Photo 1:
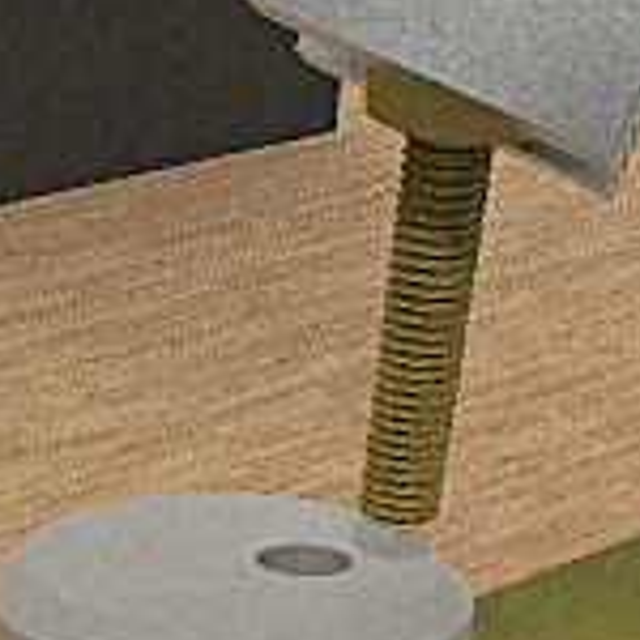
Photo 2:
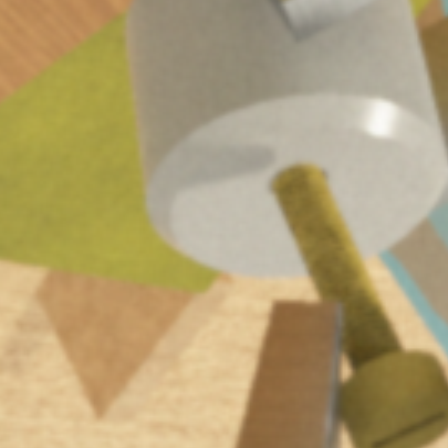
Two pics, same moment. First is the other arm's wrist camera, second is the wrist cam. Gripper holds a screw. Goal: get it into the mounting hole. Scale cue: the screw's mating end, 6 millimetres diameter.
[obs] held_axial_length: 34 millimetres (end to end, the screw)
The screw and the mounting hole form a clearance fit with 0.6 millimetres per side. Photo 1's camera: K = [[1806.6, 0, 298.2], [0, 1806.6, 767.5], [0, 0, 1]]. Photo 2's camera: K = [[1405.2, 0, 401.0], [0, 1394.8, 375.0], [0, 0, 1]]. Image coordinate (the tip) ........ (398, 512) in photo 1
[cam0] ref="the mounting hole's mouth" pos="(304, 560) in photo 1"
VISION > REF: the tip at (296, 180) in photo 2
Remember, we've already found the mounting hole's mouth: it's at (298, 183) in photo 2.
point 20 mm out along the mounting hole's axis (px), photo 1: (316, 282)
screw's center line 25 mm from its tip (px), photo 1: (446, 166)
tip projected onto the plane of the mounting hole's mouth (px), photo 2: (290, 149)

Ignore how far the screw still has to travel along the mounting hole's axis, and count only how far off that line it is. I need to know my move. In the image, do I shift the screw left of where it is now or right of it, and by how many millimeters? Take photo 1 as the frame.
Left of it, 6.6 mm

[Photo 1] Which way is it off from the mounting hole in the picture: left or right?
Right

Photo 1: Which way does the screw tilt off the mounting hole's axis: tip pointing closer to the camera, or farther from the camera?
farther

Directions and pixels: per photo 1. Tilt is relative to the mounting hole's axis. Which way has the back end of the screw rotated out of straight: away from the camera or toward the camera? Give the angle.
Toward the camera, 11°
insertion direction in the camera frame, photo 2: [-0.18, -0.88, 0.44]

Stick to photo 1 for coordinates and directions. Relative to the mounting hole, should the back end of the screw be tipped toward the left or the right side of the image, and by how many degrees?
Toward the left side, 3 degrees

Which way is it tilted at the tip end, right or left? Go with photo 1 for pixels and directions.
left
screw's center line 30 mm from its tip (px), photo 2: (394, 399)
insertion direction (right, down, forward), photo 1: [-0.04, 0.90, 0.43]
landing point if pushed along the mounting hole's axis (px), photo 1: (394, 566)
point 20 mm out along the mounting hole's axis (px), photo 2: (326, 333)
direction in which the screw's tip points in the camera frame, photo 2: [-0.36, -0.79, 0.49]

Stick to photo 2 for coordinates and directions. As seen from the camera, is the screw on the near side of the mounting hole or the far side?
near

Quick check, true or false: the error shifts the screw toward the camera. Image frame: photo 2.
True
